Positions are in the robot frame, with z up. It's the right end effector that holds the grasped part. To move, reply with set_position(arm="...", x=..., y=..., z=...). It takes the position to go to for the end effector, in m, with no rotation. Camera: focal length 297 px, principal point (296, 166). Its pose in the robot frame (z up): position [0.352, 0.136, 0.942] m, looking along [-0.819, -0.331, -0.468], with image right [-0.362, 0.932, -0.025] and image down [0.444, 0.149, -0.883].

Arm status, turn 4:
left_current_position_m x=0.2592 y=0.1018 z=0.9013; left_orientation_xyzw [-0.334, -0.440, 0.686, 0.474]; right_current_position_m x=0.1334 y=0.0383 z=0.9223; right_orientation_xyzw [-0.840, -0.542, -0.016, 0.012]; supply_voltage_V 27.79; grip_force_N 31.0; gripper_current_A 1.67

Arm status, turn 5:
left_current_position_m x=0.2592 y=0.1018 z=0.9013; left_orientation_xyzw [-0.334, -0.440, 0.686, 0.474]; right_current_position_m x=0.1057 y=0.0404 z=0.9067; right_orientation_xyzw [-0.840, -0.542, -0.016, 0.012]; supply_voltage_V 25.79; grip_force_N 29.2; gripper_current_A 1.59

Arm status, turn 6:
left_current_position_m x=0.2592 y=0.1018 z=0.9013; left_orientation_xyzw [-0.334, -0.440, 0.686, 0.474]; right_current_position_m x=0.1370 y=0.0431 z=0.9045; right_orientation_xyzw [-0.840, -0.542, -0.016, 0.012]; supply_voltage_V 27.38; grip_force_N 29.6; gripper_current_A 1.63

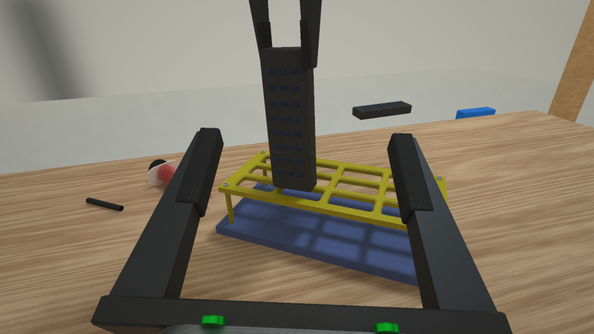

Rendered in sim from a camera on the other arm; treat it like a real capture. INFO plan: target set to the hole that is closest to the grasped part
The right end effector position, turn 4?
x=0.1334 y=0.0383 z=0.9223
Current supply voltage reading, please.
27.38 V
